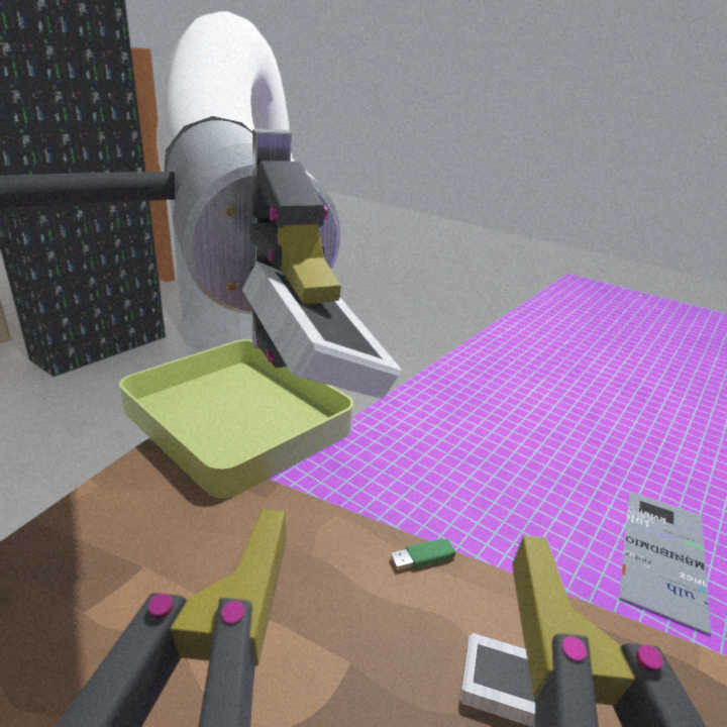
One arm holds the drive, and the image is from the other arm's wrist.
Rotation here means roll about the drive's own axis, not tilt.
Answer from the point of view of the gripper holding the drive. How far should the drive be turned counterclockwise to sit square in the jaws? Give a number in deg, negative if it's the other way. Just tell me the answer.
-27

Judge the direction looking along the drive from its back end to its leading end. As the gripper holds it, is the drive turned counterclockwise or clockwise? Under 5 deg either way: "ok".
counterclockwise
